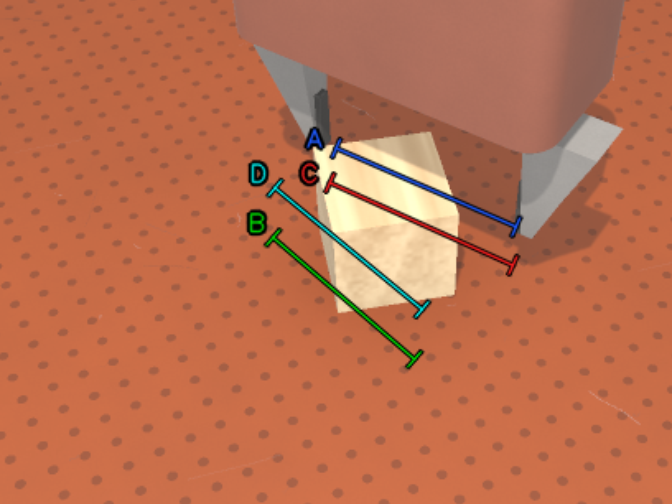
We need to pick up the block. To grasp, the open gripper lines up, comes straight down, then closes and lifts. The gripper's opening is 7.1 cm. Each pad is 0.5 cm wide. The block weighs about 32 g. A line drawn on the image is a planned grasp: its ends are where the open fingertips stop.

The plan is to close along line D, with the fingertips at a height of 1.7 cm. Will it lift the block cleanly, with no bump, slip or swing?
No.
